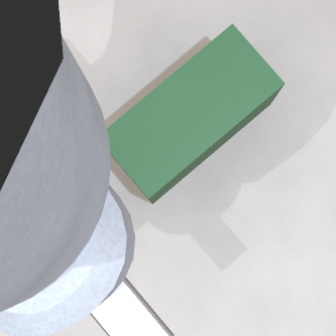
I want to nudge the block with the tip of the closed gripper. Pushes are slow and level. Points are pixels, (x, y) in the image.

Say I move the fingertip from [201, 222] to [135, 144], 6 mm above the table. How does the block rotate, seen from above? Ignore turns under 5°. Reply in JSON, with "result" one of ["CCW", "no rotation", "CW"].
{"result": "CW"}
